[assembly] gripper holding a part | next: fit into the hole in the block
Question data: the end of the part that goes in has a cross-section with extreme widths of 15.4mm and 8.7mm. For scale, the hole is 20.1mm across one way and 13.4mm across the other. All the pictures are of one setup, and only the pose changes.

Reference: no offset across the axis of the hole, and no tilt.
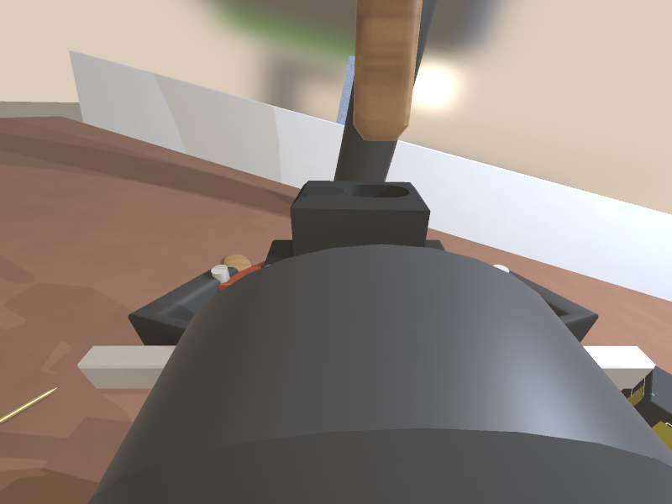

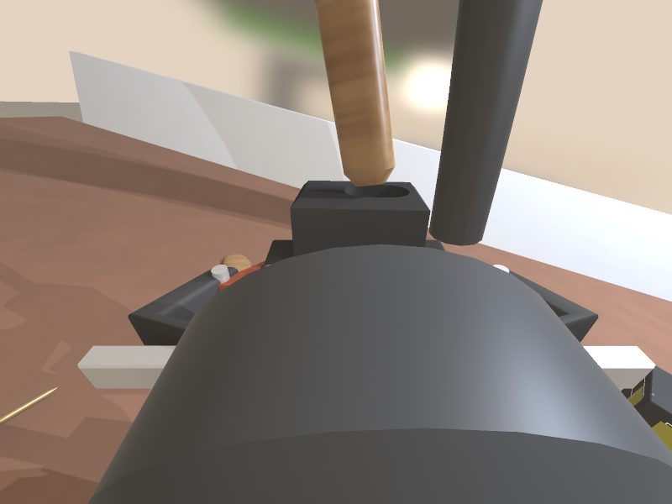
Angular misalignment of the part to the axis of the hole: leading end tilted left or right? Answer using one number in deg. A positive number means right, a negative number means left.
11
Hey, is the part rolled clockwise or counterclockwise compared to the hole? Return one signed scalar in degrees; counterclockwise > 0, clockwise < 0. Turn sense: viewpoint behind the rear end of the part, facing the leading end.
-22
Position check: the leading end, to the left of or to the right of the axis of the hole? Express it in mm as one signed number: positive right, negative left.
-1.8
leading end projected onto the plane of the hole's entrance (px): (370, 193)
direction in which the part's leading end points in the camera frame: [0.18, 0.91, 0.38]
